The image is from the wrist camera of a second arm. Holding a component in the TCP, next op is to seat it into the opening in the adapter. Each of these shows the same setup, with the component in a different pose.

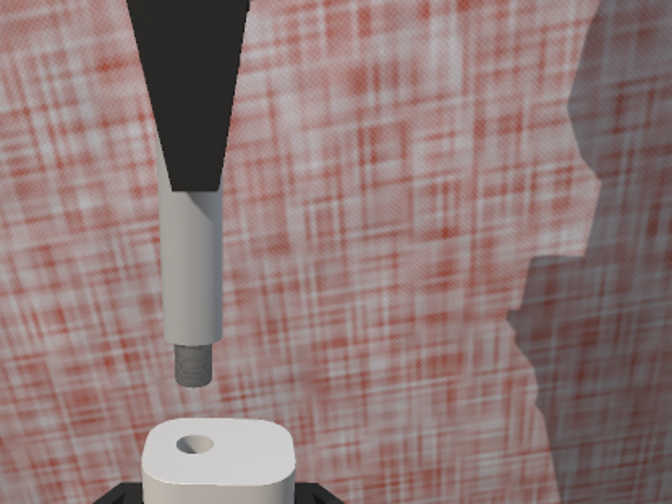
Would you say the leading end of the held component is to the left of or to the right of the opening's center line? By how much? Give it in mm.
0 mm

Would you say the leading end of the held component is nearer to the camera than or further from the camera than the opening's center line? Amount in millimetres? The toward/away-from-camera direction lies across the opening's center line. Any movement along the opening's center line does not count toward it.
0 mm

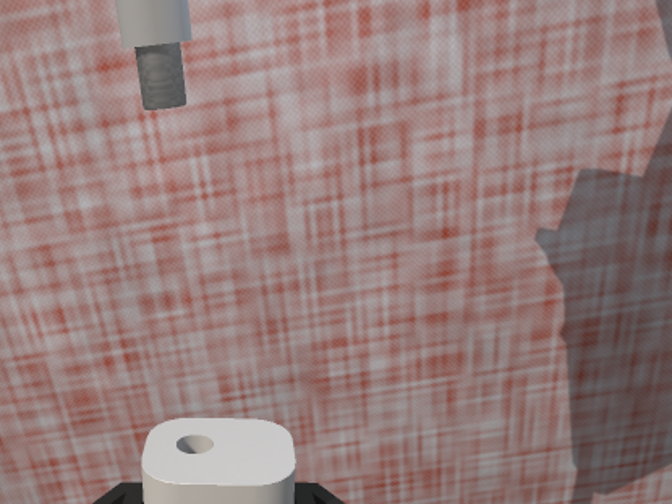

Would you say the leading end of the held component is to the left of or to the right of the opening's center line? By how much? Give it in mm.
3 mm left

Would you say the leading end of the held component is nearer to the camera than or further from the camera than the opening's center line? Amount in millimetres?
1 mm further

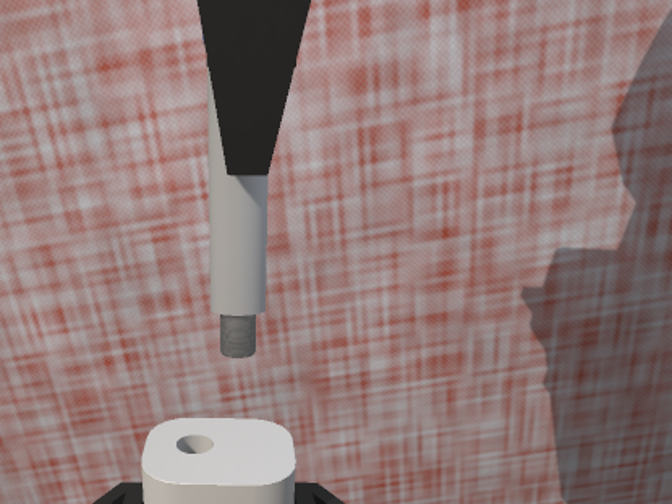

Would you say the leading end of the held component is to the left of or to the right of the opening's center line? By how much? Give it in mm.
7 mm right

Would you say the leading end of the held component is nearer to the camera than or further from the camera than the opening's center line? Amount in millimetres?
7 mm further
